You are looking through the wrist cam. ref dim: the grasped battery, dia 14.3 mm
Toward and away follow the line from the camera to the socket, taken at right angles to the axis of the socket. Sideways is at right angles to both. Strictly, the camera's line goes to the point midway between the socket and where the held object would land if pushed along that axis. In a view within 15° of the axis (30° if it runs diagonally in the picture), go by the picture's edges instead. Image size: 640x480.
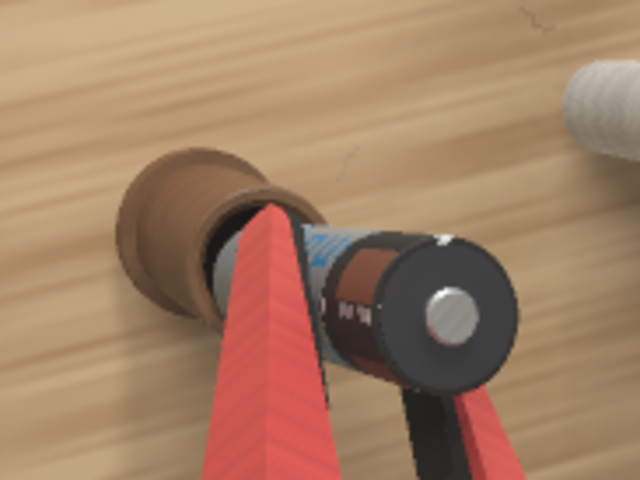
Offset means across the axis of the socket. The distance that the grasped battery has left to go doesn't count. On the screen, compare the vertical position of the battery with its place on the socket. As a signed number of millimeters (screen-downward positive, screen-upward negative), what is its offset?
+1 mm
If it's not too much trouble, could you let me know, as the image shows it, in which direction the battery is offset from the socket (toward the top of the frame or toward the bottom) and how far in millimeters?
Toward the bottom of the frame, 1 mm
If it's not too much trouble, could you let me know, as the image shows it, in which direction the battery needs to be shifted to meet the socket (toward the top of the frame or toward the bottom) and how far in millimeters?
Toward the top of the frame, 1 mm
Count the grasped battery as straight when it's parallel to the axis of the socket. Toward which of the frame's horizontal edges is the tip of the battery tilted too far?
Toward the bottom edge
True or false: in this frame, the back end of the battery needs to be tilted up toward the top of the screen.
False
